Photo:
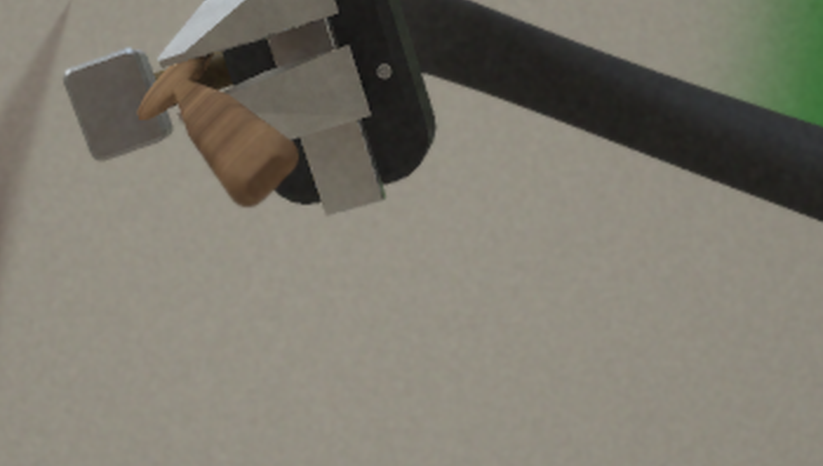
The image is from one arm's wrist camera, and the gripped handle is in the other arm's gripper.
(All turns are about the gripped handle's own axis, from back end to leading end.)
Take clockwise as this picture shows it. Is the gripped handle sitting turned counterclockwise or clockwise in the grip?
Counterclockwise
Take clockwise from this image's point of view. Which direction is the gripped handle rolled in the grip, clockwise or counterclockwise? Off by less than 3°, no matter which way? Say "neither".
Counterclockwise
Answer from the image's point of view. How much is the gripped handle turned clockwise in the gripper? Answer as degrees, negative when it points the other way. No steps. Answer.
-27
